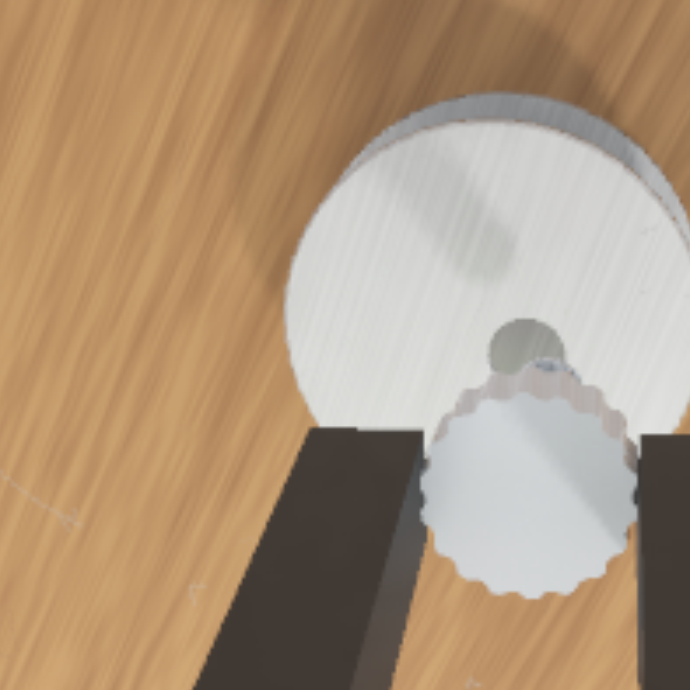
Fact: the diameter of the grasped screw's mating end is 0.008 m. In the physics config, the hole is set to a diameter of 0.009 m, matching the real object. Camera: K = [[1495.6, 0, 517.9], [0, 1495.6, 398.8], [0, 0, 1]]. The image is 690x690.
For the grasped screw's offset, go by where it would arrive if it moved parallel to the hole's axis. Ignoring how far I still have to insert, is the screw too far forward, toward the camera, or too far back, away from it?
It's too far forward.

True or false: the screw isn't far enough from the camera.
True

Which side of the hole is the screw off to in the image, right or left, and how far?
Right, 3.0 mm

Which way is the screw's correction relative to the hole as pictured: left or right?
Left

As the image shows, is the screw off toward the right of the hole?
Yes

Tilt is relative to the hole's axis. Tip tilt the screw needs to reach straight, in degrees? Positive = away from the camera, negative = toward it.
-4°

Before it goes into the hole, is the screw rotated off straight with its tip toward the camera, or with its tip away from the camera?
It's rotated with its tip away from the camera.
